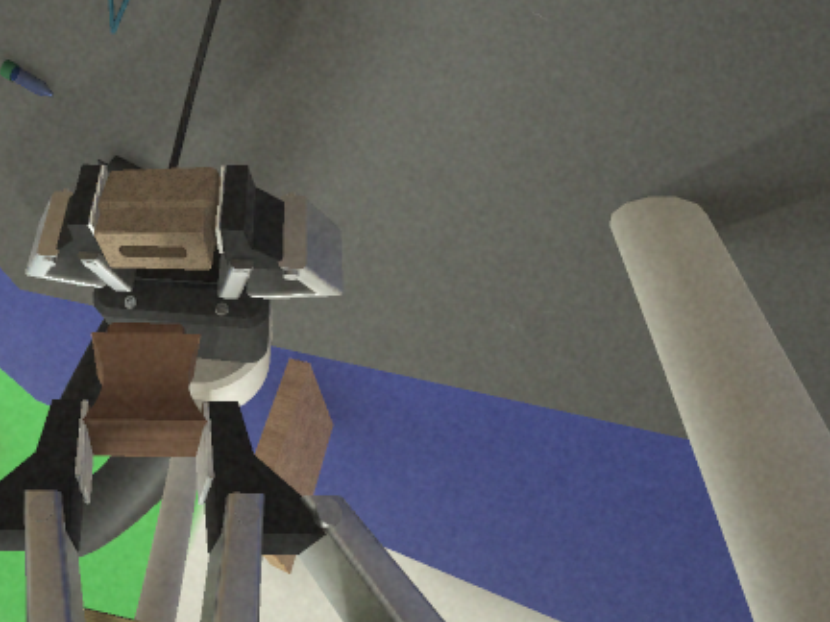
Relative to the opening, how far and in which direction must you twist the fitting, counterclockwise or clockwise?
Twist it 14° counterclockwise.
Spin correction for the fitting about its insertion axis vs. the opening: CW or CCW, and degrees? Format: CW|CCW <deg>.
CCW 14
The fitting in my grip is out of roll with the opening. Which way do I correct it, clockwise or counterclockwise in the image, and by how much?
Counterclockwise, by 14°.
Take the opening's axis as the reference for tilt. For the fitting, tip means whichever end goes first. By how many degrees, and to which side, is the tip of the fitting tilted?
10° to the left
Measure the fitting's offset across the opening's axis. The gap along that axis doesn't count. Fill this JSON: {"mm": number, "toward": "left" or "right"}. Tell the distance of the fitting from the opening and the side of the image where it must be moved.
{"mm": 3, "toward": "left"}
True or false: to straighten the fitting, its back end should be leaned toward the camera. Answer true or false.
false
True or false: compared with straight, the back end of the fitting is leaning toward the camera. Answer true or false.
true
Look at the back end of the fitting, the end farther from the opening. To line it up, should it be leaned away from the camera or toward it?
Away
